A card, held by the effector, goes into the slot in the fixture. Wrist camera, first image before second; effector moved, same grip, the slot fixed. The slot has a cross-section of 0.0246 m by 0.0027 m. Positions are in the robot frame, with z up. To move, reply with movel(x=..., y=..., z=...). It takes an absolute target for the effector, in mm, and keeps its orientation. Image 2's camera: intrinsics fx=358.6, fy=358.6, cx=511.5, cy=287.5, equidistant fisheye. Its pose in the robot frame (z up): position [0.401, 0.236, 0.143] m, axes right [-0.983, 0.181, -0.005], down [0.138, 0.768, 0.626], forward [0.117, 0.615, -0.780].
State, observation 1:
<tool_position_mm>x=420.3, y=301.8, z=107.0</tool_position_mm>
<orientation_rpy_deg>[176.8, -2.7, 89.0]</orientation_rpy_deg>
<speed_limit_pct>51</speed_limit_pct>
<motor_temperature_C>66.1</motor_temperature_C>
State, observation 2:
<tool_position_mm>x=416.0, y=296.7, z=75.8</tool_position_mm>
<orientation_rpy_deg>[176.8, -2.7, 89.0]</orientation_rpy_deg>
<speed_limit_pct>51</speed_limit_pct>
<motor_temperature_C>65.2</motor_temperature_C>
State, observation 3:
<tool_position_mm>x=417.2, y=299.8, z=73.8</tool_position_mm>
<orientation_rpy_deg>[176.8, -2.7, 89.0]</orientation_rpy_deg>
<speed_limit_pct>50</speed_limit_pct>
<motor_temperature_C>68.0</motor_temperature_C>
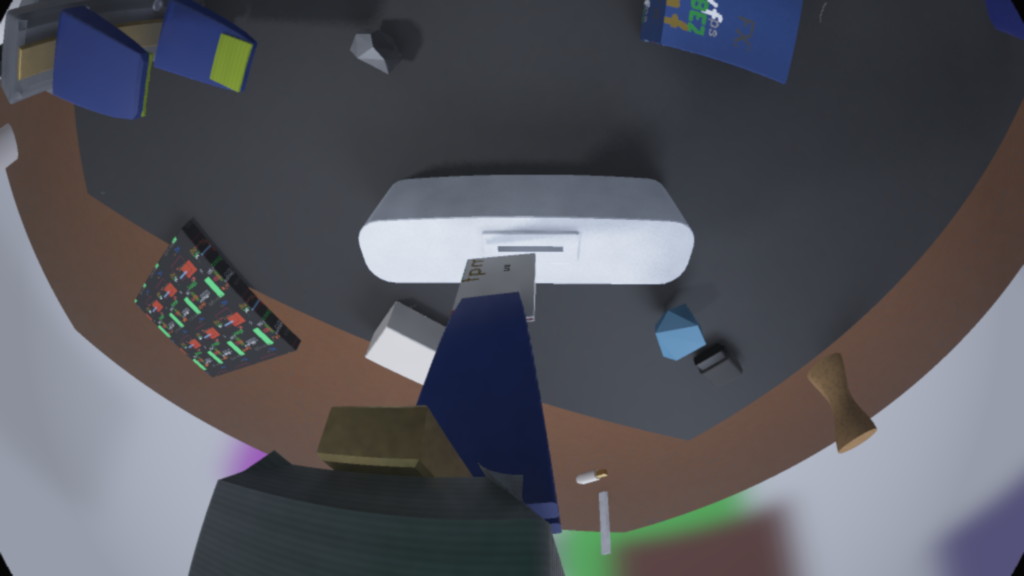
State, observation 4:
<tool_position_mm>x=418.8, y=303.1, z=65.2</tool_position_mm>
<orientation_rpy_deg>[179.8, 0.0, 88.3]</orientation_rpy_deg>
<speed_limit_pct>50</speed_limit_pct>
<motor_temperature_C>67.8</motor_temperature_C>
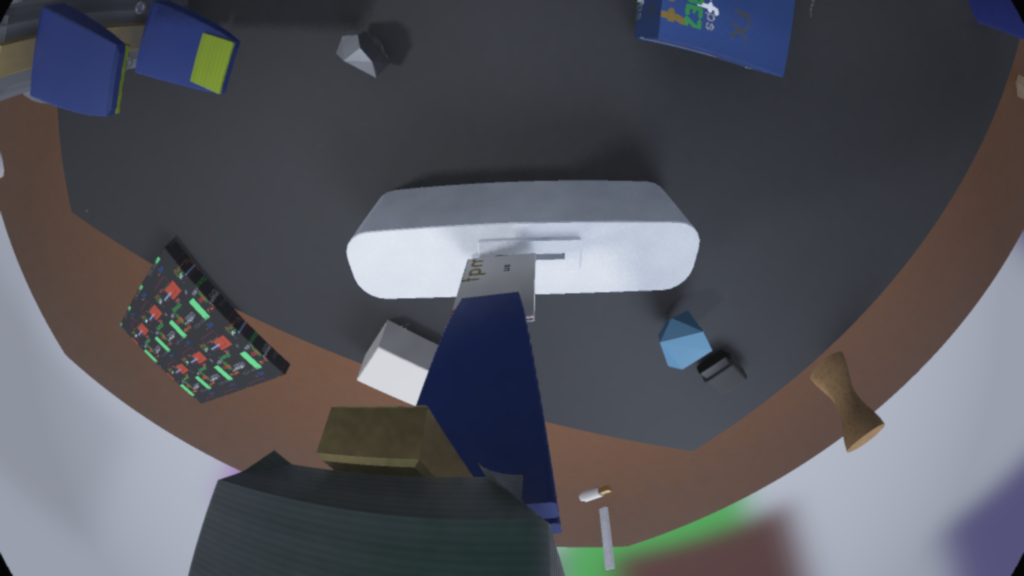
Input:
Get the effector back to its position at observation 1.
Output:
movel(x=420.3, y=301.8, z=107.0)
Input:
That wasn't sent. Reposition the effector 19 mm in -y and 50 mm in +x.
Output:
movel(x=468.8, y=284.1, z=65.2)
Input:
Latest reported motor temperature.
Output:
67.8 C
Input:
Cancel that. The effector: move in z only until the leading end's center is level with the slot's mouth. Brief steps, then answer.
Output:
Now at x=418.8, y=303.1, z=65.2
Move by x=0.0, y=0.0, z=-0.9
x: 418.8 + 0.0 = 418.8
y: 303.1 + 0.0 = 303.1
z: 65.2 - 0.9 = 64.3
Final answer: movel(x=418.8, y=303.1, z=64.3)
